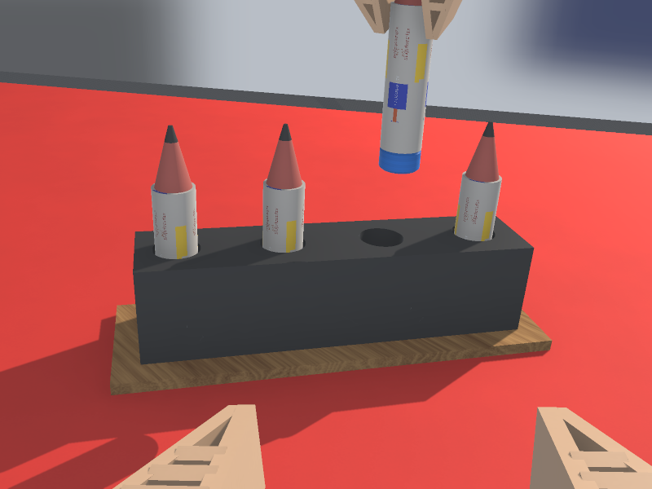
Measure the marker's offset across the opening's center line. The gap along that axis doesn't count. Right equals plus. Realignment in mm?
-5 mm
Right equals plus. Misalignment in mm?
5 mm
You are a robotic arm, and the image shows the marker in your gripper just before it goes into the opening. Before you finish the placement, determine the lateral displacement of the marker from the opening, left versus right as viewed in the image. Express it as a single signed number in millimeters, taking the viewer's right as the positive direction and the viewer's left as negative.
+5 mm
